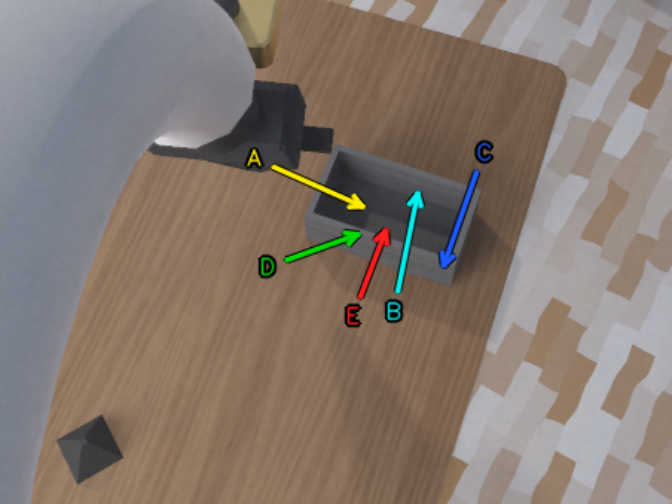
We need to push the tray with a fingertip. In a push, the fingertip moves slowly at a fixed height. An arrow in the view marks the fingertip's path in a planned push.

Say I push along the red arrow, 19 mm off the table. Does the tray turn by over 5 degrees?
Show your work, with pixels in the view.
The push goes from (360, 297) to (385, 230).
In the view, it goes mostly up.
The center of mass is at (392, 217). Projected to the push's height, it's at (392, 212).
The push's line passes through the center of mass.
Pushing up, through the center of mass, slides it with almost no turn.
Answer: No.
